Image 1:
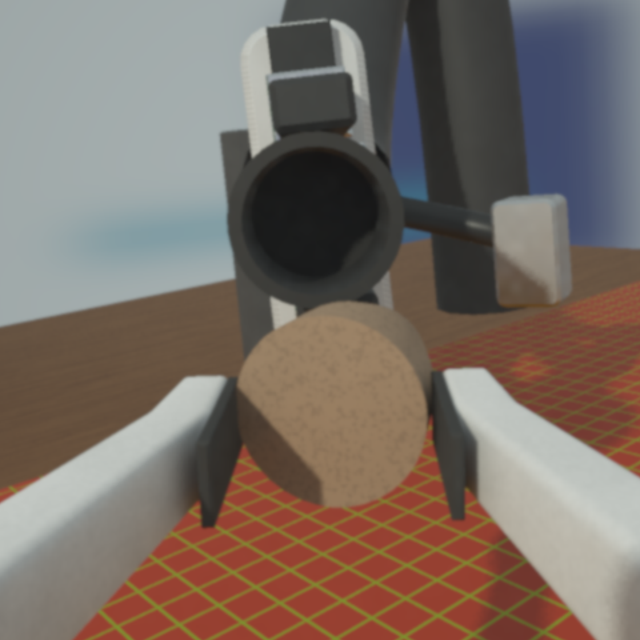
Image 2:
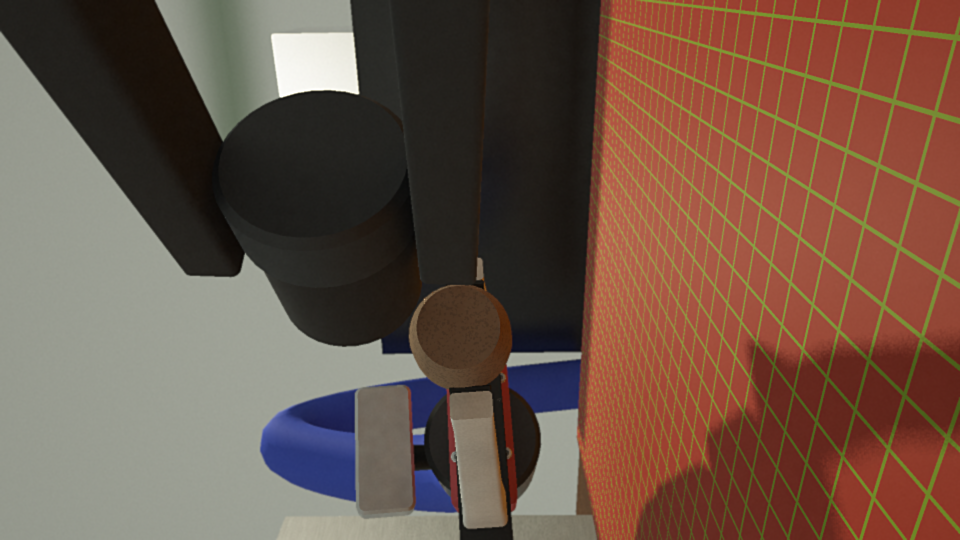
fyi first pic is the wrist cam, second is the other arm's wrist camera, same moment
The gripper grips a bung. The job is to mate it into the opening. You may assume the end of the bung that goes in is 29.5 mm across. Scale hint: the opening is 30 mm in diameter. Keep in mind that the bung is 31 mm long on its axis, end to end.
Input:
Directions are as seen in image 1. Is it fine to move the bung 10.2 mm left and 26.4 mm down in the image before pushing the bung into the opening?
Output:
No. That move goes the wrong way. Tilt the bung's tail end 16° right and 3° up in the image, pivoting on its leading end. Shift the bung 10.2 mm left and 26.4 mm up in the image. Then slide it straight in.
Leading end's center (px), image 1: (370,360)
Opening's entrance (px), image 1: (316,221)
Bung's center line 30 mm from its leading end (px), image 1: (330,411)
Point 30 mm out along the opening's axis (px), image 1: (317,230)
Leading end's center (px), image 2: (458,327)
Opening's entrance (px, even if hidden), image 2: (352,281)
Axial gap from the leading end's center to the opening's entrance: 10.3 mm
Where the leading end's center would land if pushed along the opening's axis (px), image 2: (458,310)
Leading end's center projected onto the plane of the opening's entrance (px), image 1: (366,349)
